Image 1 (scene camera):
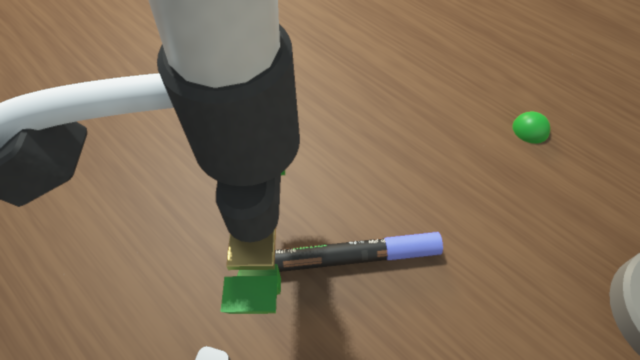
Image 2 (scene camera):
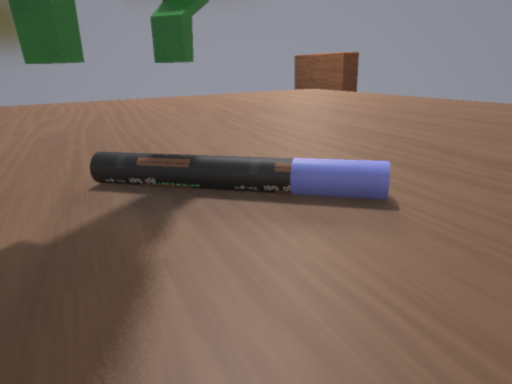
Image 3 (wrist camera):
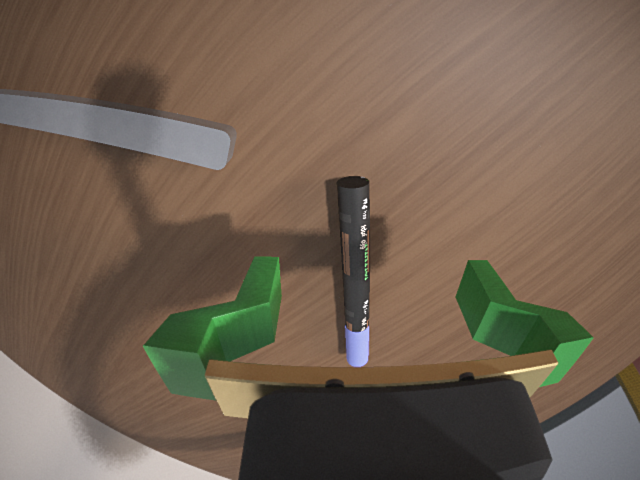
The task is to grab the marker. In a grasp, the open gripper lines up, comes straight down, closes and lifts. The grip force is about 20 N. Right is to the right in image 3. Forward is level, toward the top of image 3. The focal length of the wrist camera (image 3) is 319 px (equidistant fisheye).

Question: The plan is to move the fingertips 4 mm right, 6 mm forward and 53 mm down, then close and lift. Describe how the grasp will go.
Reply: It's held firmly, and lifts cleanly.

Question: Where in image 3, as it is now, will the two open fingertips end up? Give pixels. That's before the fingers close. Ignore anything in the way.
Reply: (299, 201) and (436, 206)

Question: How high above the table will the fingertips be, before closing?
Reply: 5 mm

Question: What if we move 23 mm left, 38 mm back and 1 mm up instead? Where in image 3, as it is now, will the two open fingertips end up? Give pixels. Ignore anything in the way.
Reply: (237, 340) and (393, 344)

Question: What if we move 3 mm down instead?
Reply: (281, 273) and (459, 274)

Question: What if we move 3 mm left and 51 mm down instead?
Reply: (285, 214) and (423, 218)

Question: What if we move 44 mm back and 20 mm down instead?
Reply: (291, 318) and (427, 318)
